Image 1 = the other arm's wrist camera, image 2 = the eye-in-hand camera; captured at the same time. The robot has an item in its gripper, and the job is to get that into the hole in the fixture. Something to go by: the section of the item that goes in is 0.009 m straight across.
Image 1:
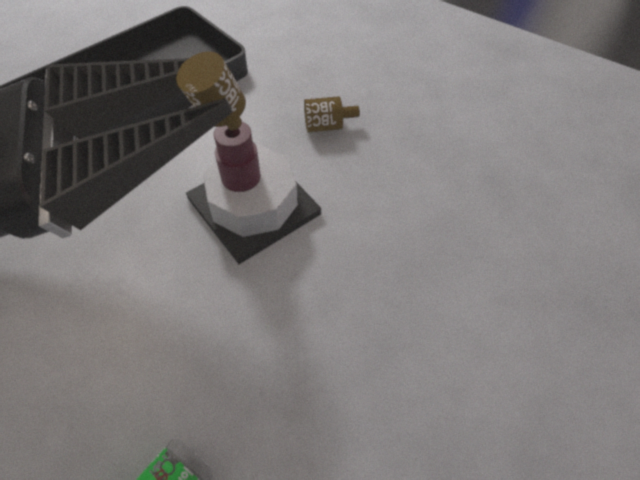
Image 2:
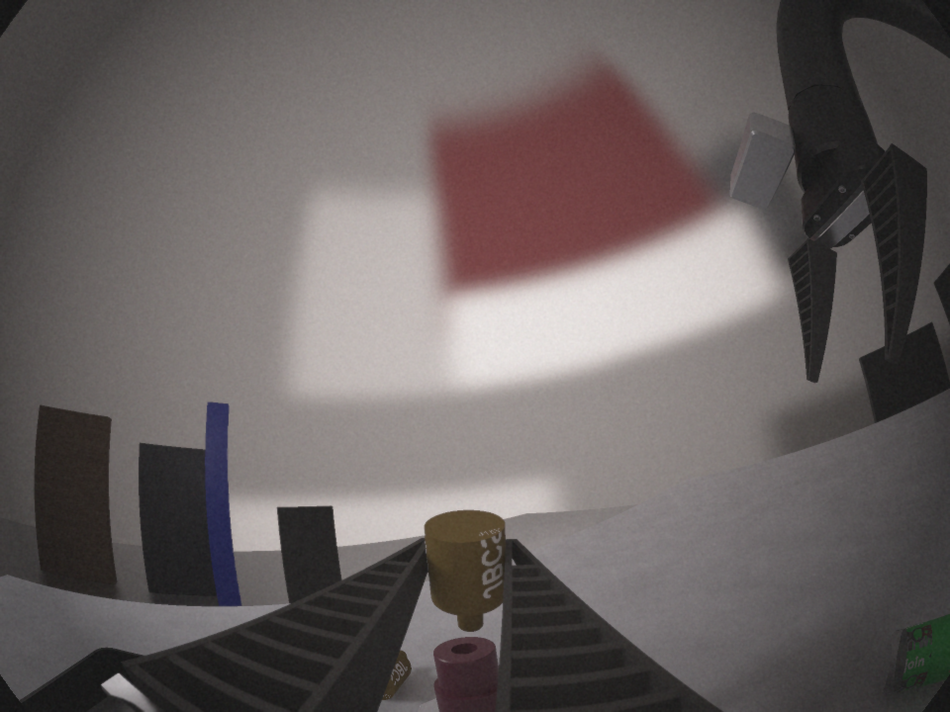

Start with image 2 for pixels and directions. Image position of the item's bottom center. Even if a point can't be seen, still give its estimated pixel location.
(470, 624)
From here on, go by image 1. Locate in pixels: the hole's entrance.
(232, 132)
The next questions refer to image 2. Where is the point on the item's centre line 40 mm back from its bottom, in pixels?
(464, 528)
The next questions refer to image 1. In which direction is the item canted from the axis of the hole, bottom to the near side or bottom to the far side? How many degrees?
far side, 6°
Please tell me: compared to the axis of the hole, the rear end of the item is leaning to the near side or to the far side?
near side
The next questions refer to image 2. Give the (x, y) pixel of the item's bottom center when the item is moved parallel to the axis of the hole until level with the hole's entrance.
(473, 645)
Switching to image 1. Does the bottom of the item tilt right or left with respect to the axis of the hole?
right
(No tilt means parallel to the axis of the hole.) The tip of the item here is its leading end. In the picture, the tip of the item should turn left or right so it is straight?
left
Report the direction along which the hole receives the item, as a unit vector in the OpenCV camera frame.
[-0.01, 0.55, 0.84]
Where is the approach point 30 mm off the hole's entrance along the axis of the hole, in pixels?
(224, 90)
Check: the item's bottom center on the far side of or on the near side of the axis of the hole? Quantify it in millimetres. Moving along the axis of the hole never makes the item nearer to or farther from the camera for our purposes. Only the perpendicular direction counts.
near side, 3.1 mm
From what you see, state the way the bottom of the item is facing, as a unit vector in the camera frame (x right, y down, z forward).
[0.24, 0.38, 0.89]
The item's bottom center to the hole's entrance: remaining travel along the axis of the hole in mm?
9.0 mm
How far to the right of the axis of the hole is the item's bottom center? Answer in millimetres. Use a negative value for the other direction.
+2.3
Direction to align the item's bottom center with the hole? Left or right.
left
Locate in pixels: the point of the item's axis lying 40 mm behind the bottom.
(201, 73)
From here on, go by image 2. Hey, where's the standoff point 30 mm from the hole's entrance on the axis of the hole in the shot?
(452, 573)
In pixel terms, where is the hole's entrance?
(464, 648)
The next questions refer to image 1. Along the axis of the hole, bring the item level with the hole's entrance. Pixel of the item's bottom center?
(237, 135)
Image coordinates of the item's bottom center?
(234, 123)
